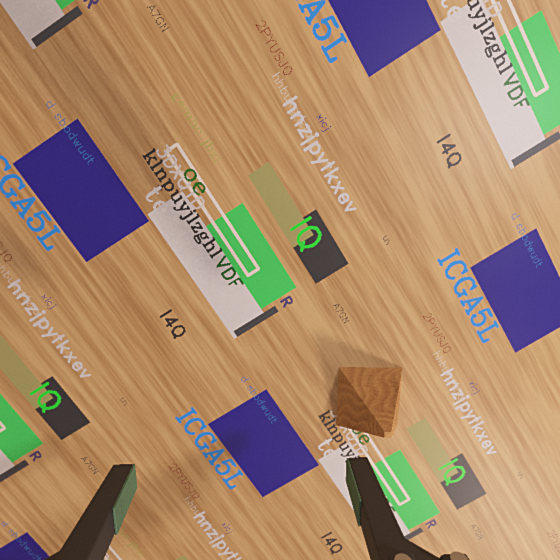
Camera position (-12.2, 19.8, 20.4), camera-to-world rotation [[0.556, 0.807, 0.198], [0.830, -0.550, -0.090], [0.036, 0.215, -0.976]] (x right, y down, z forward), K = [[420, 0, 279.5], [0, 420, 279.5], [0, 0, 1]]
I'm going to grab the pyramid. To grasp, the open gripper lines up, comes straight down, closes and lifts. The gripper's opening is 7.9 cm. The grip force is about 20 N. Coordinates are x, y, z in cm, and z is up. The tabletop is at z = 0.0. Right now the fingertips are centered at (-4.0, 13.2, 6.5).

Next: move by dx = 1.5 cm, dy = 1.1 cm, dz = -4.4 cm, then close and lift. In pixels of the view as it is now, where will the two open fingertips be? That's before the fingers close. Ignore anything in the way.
(200, 425) and (363, 421)

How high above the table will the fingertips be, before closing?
2.0 cm

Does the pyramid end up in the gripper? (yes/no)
no

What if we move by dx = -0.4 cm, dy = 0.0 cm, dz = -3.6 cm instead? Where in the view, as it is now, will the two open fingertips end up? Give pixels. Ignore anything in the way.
(154, 416) and (326, 411)
